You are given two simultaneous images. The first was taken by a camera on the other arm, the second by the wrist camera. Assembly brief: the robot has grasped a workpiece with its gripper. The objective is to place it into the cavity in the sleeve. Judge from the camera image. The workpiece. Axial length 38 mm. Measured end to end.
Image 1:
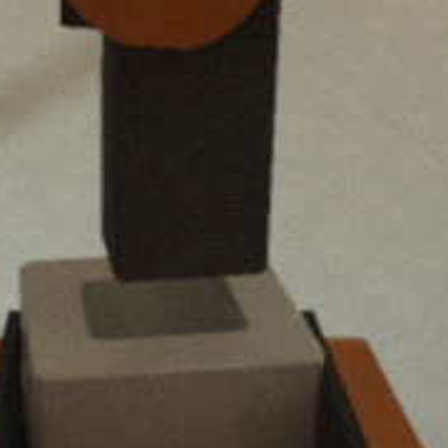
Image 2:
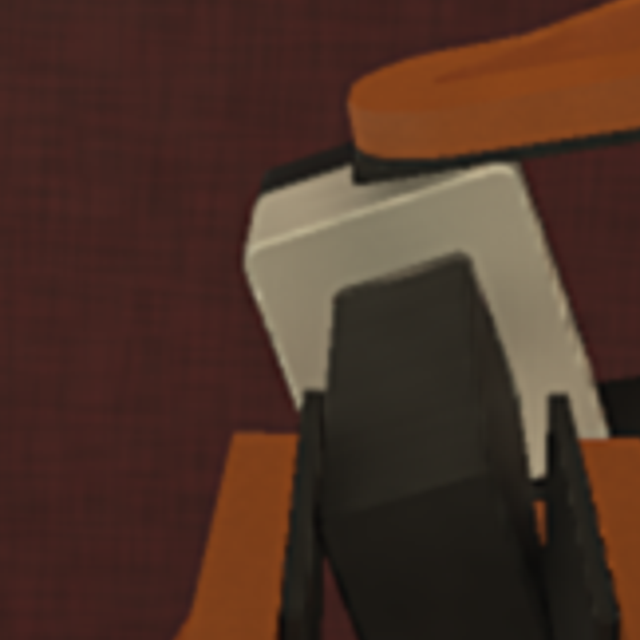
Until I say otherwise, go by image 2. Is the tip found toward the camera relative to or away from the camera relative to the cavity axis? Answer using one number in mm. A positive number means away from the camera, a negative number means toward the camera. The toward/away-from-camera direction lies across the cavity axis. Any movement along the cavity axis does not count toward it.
-2.1
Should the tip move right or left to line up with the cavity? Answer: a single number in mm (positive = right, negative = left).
0.1
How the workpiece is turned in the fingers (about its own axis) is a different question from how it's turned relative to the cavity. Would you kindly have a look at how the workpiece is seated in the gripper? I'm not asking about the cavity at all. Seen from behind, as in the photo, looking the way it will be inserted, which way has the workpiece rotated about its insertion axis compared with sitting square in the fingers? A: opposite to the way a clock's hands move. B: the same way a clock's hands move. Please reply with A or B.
A
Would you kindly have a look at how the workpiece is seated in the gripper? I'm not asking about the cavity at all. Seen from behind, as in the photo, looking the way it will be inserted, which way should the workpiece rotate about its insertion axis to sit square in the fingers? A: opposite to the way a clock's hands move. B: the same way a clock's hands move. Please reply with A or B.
B
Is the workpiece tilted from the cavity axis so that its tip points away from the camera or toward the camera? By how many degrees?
Toward, 0.1°
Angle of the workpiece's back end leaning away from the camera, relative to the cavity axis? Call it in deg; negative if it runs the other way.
0.1
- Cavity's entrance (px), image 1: [160, 305]
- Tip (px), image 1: [181, 254]
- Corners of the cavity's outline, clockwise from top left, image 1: [76, 281], [223, 273], [251, 330], [90, 341]
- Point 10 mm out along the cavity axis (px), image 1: [162, 219]
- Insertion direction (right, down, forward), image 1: [-0.01, 0.96, 0.29]
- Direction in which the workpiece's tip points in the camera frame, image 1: [-0.01, 0.96, 0.29]
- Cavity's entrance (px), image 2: [428, 354]
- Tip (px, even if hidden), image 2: [428, 360]
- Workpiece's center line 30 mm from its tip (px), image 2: [434, 537]
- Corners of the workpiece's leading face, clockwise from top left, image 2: [338, 302], [461, 263], [516, 416], [394, 454]
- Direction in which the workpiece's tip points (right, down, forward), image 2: [0.02, -0.22, 0.98]
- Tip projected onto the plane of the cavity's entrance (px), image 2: [426, 332]
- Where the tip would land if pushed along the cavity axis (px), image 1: [179, 306]
